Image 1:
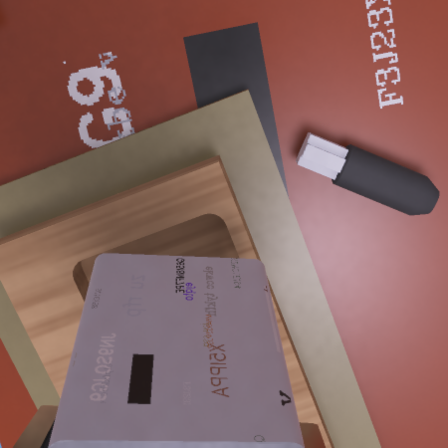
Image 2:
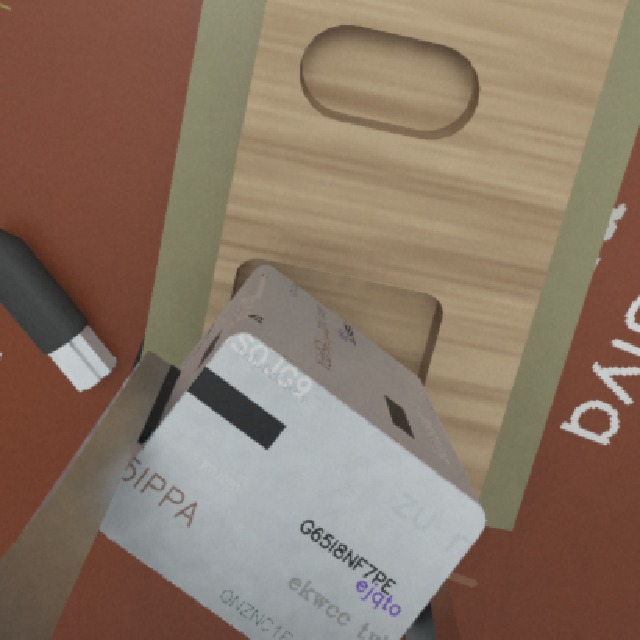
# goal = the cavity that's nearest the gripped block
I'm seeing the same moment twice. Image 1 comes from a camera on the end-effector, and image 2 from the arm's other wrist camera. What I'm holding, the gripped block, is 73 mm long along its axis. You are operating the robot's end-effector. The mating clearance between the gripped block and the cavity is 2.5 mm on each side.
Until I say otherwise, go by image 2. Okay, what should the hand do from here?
Swing the gripped block's back end 2° left and 12° away from the camera, pivoting on its leading end. Turn it 26° counterclockwise, as seen from its back end. Shift the gripped block 6.7 mm right. Then push it straight in.
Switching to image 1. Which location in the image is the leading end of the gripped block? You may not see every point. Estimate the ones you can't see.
(178, 308)
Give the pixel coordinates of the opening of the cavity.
(166, 293)
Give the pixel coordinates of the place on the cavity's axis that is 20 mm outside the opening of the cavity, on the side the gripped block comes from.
(160, 316)
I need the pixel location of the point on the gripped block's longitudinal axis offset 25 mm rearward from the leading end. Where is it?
(177, 359)
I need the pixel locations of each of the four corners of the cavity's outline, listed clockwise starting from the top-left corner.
(66, 265), (219, 208), (264, 319), (117, 371)
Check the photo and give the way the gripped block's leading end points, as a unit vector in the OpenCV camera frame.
[-0.07, -0.44, 0.90]
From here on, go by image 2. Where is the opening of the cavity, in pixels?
(327, 349)
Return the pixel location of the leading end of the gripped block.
(298, 384)
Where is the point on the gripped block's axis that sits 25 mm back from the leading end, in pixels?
(297, 418)
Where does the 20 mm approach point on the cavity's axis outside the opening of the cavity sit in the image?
(324, 385)
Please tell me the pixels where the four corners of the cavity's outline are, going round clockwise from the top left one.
(239, 254), (447, 297), (409, 439), (210, 399)
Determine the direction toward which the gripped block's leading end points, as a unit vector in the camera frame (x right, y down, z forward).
[-0.06, -0.03, 1.00]
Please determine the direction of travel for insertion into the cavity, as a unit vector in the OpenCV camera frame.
[0.00, -0.24, 0.97]
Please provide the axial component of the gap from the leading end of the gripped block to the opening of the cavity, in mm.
20.6
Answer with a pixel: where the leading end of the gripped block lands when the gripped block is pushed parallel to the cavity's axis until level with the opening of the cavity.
(303, 347)
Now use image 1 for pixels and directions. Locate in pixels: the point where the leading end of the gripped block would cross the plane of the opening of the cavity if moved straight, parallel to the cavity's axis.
(183, 284)
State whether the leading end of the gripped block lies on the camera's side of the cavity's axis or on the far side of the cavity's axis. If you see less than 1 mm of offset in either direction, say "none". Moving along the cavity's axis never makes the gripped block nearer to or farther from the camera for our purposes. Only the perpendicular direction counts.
Camera's side
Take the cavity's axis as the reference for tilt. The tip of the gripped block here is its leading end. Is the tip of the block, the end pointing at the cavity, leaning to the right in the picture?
No
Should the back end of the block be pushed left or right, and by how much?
Left, 6°
